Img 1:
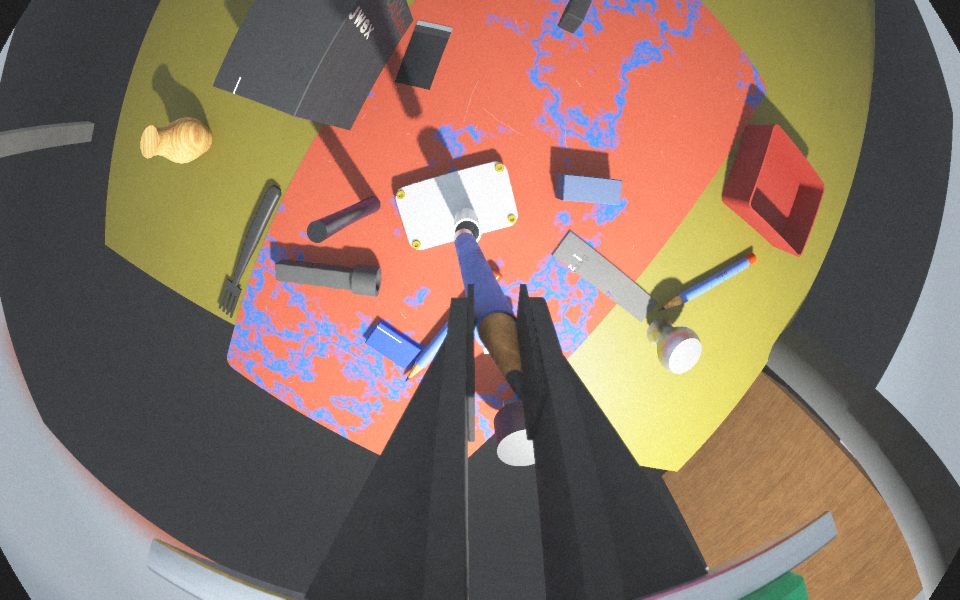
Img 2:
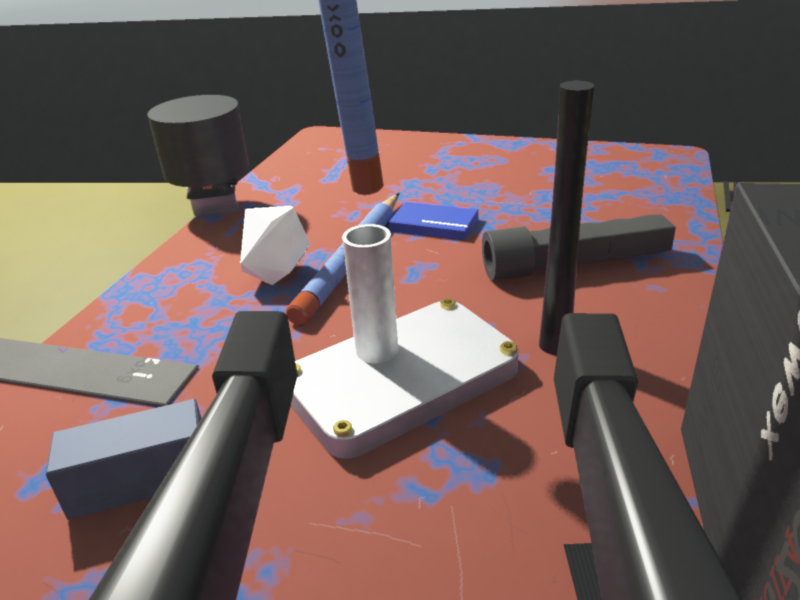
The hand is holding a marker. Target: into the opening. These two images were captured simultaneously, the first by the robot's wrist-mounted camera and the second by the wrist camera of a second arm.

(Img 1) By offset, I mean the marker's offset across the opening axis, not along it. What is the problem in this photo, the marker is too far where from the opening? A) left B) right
A
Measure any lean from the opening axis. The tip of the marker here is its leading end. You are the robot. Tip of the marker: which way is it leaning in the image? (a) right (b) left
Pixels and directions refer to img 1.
b
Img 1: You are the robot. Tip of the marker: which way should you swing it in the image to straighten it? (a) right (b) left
a
